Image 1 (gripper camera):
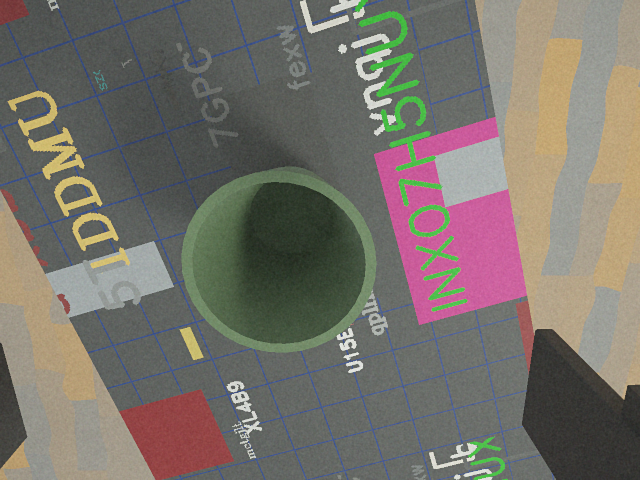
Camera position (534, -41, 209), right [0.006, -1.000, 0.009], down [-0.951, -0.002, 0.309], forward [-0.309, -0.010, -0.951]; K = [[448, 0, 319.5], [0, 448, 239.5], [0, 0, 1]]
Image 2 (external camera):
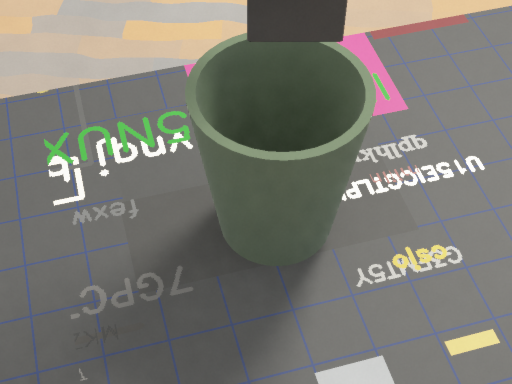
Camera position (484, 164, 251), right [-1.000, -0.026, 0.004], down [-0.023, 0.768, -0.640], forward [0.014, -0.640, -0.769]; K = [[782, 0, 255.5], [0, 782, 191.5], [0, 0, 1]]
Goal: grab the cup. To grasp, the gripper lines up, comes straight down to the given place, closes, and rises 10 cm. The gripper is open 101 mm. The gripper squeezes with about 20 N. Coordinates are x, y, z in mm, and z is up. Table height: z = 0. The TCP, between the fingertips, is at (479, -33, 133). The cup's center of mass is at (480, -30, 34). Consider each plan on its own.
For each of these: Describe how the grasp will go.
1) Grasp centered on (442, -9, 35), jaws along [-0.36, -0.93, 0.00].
It slips out as the fingers close.
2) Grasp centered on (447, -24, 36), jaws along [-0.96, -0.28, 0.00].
A finger hits the cup on the way in.
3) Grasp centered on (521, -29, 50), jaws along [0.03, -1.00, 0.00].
It slips out as the fingers close.
